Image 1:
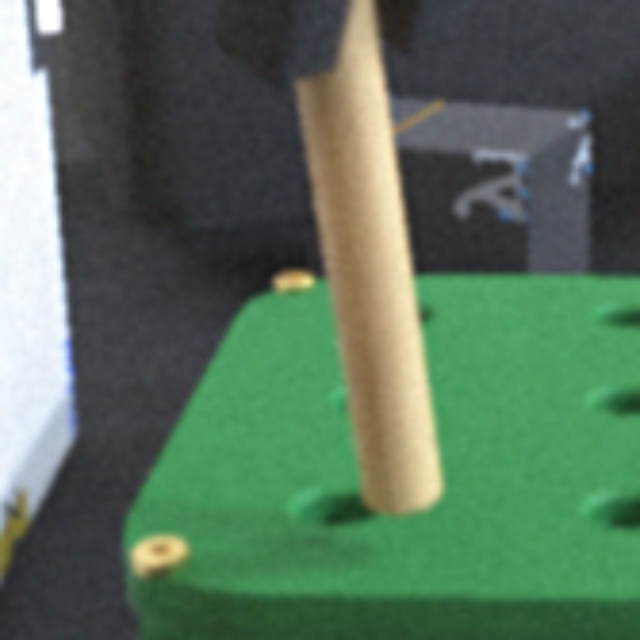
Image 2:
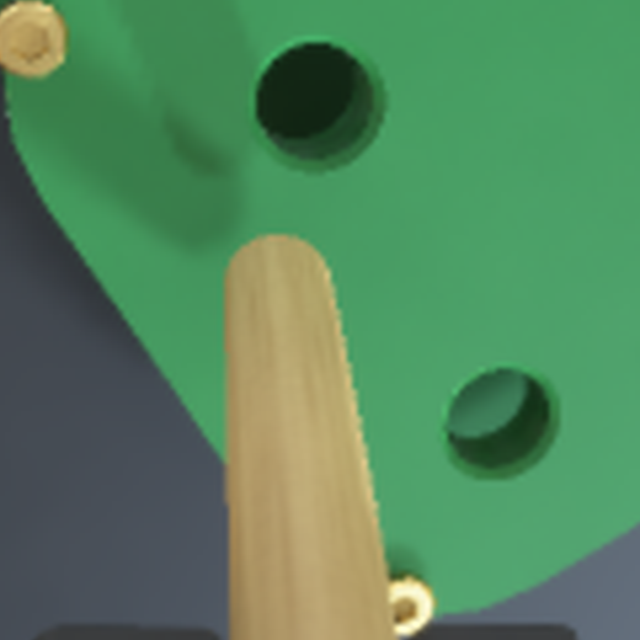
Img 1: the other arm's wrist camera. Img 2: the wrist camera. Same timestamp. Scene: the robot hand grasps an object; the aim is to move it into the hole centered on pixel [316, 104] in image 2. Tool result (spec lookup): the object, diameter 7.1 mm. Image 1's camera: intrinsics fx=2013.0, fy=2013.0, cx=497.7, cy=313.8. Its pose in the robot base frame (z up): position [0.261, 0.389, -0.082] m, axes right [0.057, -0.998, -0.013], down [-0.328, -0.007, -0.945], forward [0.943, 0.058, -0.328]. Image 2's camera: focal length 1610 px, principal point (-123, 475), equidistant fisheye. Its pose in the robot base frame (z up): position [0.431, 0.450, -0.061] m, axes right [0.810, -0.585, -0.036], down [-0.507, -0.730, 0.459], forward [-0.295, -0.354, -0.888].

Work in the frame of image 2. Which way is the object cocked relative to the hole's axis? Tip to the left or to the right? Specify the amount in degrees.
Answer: right, 9 degrees
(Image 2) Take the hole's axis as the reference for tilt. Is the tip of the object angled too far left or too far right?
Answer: Too far right
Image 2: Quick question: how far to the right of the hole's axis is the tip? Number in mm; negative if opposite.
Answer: -3
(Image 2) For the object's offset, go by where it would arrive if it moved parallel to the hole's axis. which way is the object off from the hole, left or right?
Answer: left
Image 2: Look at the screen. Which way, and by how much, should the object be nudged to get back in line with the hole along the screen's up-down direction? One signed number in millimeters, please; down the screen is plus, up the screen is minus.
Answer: -11 mm
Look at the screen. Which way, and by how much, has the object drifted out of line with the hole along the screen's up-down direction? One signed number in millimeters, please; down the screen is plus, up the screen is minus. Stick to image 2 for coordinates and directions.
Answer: +11 mm
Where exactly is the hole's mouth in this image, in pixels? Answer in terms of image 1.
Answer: (338, 505)
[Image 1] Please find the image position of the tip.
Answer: (403, 497)
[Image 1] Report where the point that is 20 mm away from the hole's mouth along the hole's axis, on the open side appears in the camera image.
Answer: (329, 309)
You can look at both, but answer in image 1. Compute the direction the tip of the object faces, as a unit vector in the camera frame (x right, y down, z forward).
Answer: [0.11, 0.89, 0.43]
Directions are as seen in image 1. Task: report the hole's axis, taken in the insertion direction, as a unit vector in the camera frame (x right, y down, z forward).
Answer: [0.01, 0.94, 0.33]
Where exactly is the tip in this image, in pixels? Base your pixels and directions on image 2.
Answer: (277, 283)
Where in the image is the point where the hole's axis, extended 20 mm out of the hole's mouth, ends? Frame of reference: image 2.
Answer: (395, 195)
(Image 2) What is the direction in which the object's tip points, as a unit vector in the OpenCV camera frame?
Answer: [0.19, -0.45, 0.87]
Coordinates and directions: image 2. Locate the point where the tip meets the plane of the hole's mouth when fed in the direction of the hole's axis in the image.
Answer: (263, 259)
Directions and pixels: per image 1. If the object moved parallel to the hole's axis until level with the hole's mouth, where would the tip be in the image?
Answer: (404, 544)
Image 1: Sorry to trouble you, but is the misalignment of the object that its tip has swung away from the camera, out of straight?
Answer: Yes
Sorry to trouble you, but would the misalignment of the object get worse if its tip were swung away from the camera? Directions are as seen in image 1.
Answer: Yes
